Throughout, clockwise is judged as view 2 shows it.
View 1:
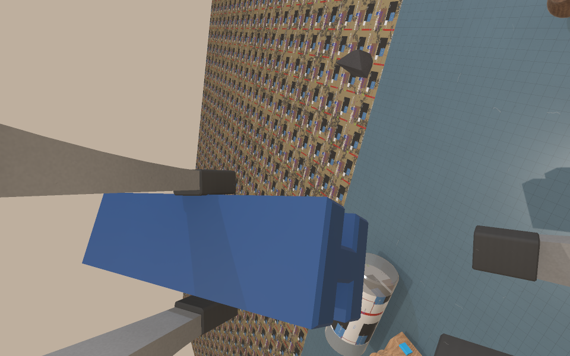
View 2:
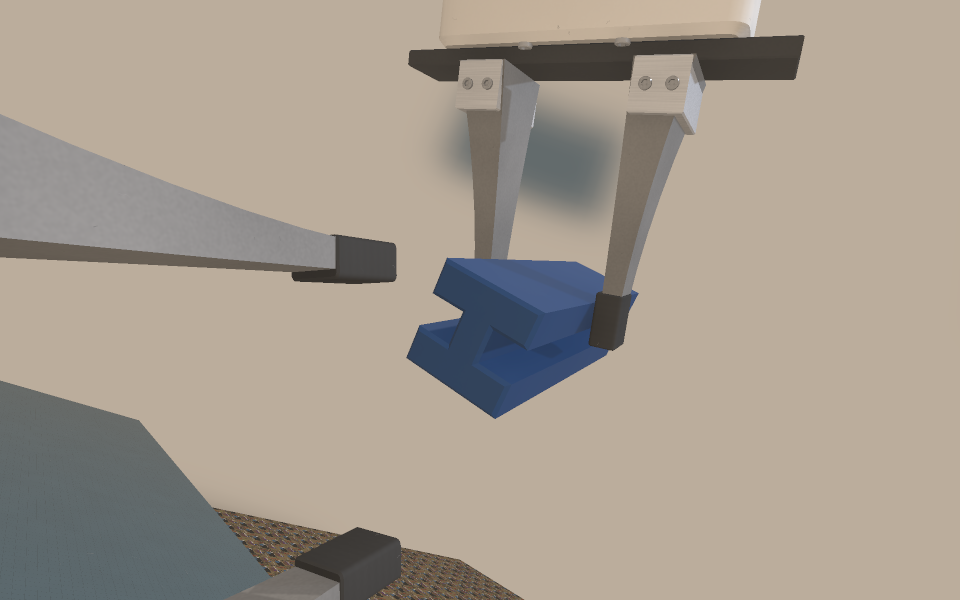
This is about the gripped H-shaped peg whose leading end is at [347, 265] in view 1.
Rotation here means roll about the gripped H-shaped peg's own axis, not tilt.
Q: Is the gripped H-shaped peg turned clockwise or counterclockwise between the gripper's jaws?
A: clockwise
